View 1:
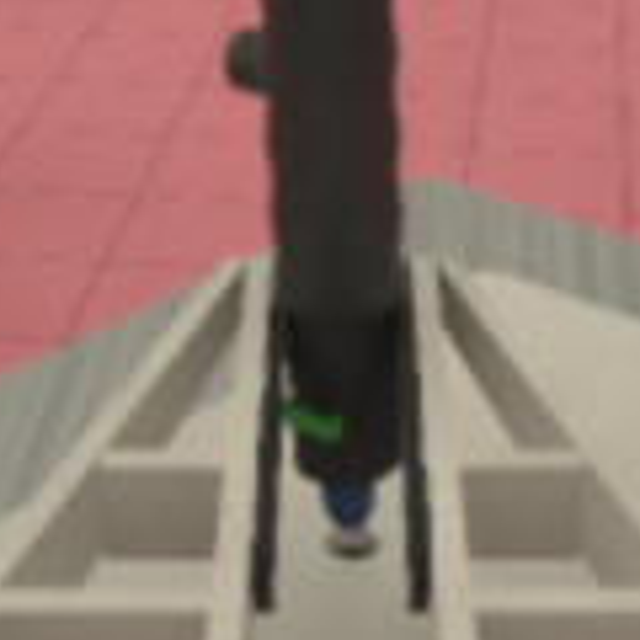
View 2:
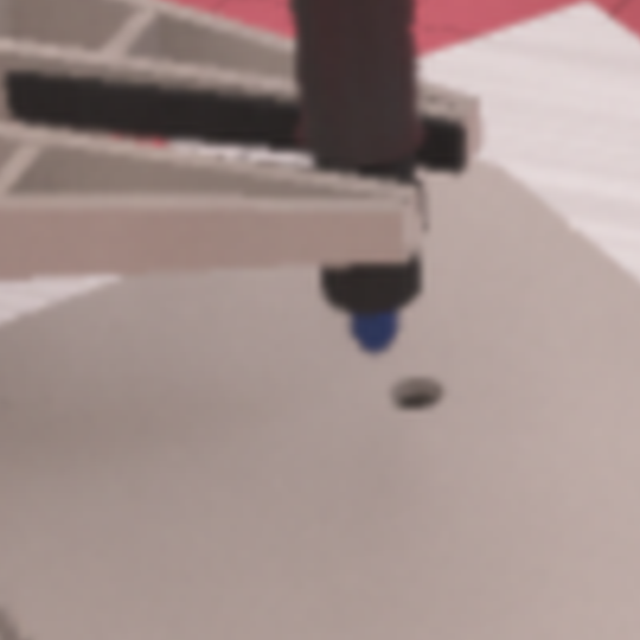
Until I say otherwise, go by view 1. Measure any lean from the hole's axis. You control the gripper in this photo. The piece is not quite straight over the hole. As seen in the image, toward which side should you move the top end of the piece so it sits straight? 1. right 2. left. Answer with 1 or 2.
1
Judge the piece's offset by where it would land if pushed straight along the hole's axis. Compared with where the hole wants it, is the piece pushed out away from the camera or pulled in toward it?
Pulled in
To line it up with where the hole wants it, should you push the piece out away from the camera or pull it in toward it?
Push out
